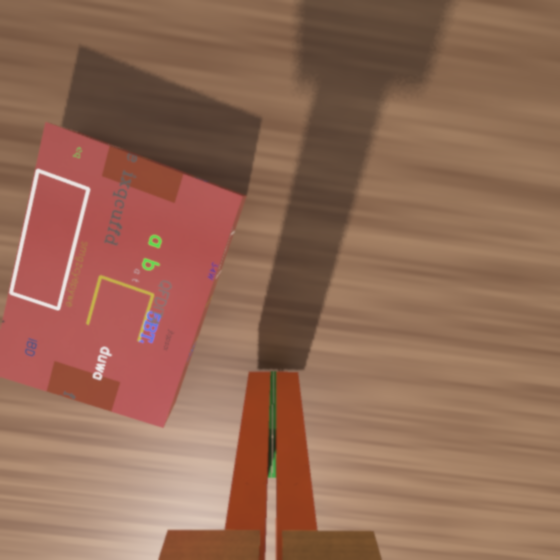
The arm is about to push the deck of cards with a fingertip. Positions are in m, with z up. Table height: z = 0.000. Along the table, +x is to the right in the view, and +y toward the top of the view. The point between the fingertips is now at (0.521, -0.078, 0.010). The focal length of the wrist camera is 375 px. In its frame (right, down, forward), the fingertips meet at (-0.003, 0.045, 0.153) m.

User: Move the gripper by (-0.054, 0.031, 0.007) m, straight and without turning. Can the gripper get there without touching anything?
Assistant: No.

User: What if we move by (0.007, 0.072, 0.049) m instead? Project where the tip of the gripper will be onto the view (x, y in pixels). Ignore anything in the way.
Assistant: (298, 222)

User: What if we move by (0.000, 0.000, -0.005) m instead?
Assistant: (273, 384)

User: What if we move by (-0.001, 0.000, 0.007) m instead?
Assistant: (270, 400)
